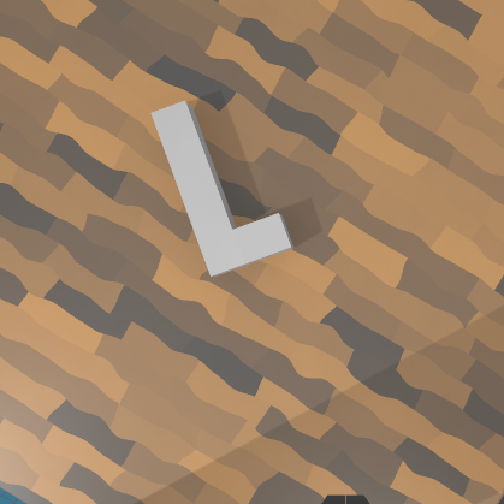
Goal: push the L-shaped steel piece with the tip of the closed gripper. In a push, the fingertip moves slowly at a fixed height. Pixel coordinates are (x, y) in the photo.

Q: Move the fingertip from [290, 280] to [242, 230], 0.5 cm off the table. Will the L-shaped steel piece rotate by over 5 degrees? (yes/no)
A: no
